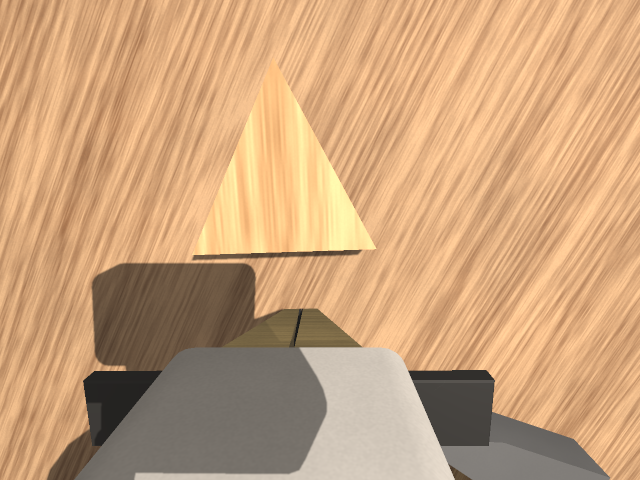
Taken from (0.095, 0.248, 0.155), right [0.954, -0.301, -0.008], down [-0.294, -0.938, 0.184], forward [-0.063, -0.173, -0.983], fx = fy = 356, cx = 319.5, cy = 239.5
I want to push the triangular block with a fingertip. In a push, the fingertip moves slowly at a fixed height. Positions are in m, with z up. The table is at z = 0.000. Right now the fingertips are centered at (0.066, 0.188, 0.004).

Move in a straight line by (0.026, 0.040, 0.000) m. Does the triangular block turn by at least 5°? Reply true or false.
true

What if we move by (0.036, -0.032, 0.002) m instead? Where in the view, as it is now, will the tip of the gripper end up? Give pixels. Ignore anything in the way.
(398, 368)
